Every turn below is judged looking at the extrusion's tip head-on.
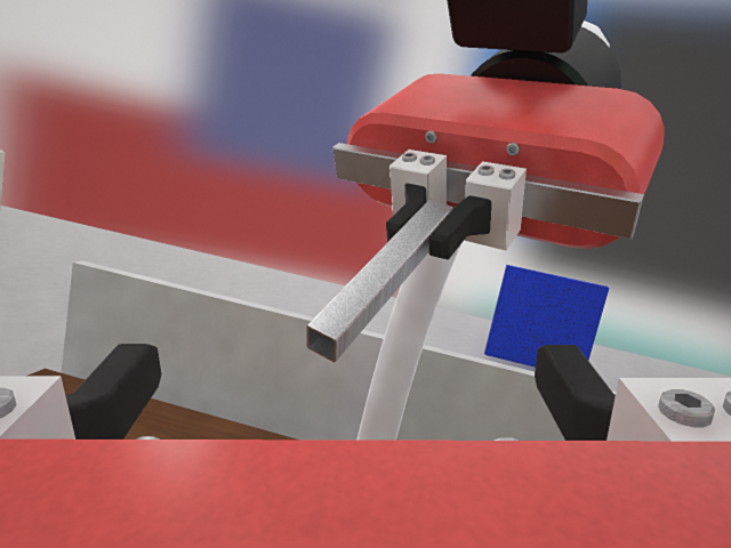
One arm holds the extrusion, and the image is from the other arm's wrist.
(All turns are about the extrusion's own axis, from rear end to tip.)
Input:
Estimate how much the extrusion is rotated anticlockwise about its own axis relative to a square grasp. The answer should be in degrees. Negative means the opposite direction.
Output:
-11
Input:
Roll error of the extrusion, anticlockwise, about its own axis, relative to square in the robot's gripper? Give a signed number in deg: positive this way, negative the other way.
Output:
-11
